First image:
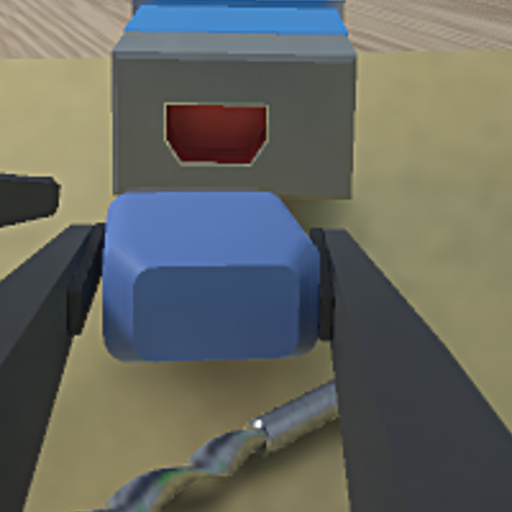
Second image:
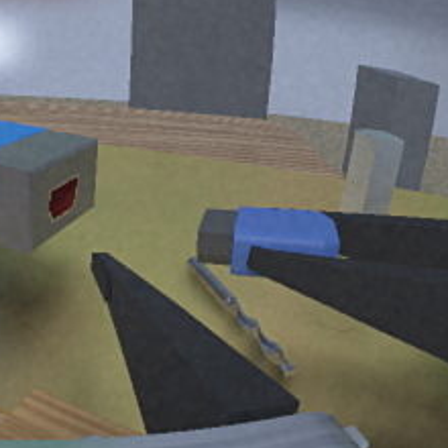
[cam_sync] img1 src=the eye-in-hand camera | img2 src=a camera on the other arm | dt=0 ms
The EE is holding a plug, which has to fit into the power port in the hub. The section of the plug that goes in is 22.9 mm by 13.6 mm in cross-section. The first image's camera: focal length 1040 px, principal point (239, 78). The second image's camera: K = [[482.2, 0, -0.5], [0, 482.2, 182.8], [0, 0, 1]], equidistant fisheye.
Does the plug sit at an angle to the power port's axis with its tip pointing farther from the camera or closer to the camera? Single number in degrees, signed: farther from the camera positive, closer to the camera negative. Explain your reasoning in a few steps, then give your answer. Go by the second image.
If it were straight, the plug would be seen about 80° from end-on
It's seen about 83° from end-on
Its back end leans 83 - 80 = 3° farther from the camera, so its tip points closer to the camera
Answer: -3

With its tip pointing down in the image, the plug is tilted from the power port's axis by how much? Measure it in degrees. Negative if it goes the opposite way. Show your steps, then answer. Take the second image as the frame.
Tip at (201, 236)
50 mm back along its center line: (333, 245)
If it were straight, that would be at (329, 269)
The difference has a component of 24.1 px up in the image
At about 2.88 px/mm, that's 24.1 / 2.88 = 8.4 mm
Its back end leans asin(8.4 / 50) = 10° that way, so its tip points down in the image
Answer: 10
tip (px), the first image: (191, 224)
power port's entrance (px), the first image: (216, 134)
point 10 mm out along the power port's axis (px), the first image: (214, 146)
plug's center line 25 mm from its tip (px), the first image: (202, 261)
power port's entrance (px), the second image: (63, 198)
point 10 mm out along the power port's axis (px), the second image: (84, 204)
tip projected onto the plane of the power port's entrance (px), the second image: (60, 200)
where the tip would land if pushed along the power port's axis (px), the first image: (206, 133)

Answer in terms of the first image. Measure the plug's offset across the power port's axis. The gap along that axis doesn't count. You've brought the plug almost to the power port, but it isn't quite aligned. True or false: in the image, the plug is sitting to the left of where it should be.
True

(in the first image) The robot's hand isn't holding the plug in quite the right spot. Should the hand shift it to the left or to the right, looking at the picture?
It should shift it to the right.

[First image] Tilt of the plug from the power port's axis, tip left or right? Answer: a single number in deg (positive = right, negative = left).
-6

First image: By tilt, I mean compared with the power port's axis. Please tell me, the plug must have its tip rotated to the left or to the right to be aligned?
To the right.
